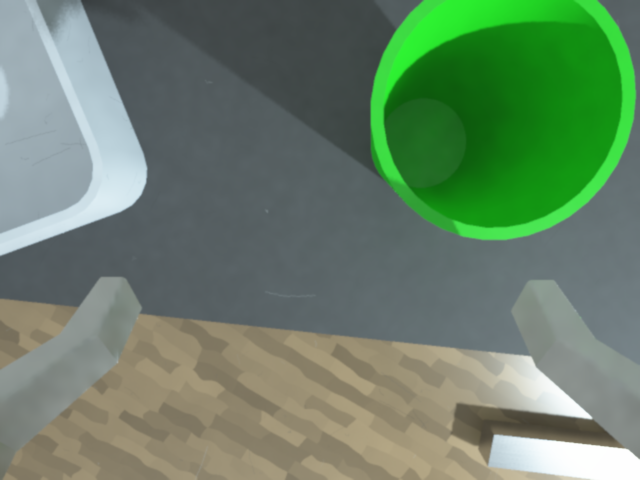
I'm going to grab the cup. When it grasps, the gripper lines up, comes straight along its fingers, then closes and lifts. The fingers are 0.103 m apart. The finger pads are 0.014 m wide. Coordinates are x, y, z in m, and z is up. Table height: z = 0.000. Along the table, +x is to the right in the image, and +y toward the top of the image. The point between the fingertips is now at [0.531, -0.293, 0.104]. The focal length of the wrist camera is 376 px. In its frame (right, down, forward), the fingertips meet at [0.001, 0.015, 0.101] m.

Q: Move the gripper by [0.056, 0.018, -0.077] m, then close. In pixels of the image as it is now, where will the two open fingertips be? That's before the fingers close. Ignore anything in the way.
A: [334, 208] and [559, 209]

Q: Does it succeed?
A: No

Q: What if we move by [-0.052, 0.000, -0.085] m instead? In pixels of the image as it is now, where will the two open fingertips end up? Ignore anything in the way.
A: [116, 244] and [324, 245]

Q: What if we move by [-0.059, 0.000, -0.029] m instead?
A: [8, 269] and [303, 271]

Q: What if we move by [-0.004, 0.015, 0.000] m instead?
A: [114, 237] and [507, 239]

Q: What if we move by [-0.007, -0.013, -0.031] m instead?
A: [161, 304] and [451, 306]

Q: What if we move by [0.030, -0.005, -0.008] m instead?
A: [253, 302] and [610, 304]

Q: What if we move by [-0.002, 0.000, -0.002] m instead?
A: [130, 292] and [508, 295]

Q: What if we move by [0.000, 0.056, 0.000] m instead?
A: [118, 75] and [536, 75]

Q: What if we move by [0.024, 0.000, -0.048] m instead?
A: [254, 259] and [516, 260]
